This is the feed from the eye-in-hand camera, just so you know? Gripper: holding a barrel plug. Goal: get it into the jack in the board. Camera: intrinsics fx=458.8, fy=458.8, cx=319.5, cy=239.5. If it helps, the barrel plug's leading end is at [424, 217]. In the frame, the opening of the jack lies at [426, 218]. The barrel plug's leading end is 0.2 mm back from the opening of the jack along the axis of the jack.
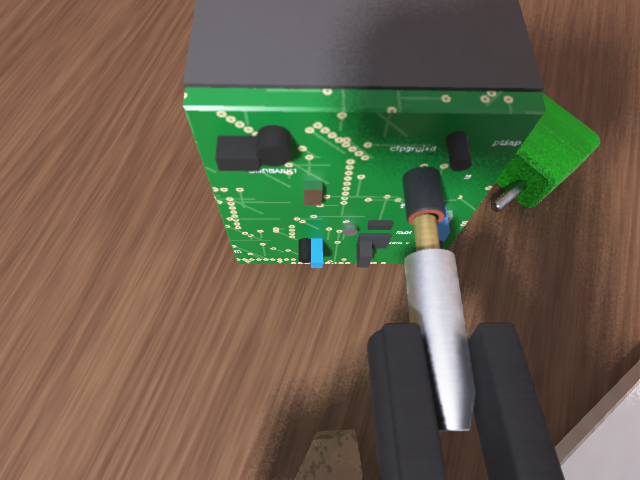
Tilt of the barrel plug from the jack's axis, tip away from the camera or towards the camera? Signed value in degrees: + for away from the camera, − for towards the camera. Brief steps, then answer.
If it were straight, the barrel plug would be seen about 63° from end-on
It's seen about 63° from end-on
Its rear end leans 63 - 63 = 0°
Answer: 0
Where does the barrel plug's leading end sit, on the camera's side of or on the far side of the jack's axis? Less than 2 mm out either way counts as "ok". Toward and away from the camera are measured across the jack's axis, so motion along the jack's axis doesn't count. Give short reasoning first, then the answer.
Tip at [424, 217], jack at [426, 218]
Gap along the axis ≈ 0.2 mm
Pushed straight in, it lands at [423, 216]
Its miss has a component of 2.3 px towards the camera
Scale that way ≈ 1.86 px/mm
Offset = 2.3 / 1.86 = 1.2 mm
Answer: ok
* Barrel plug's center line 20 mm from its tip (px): [433, 296]
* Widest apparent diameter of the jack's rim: 26 px
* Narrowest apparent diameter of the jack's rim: 11 px
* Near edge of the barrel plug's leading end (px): [423, 213]
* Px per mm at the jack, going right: 4.2
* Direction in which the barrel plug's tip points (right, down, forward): [-0.01, -0.91, 0.42]
